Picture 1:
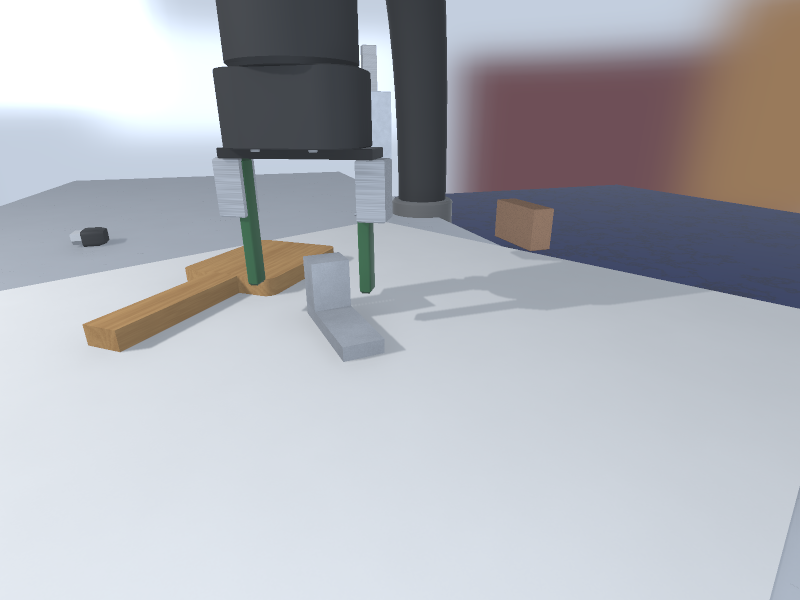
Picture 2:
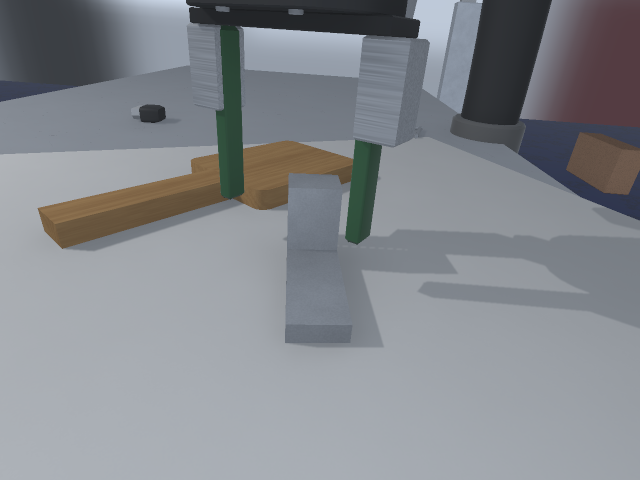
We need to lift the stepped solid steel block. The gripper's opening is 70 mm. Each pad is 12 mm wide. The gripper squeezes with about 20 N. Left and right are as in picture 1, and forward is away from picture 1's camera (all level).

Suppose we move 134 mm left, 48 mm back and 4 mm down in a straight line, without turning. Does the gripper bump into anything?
No.
